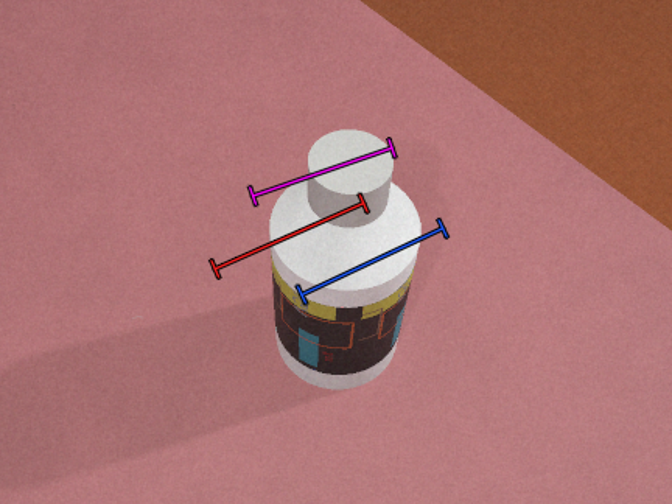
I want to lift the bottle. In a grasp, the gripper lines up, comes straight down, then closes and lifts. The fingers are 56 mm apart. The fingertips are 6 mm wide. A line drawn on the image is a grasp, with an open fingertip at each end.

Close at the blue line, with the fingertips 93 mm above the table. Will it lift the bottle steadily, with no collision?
No.
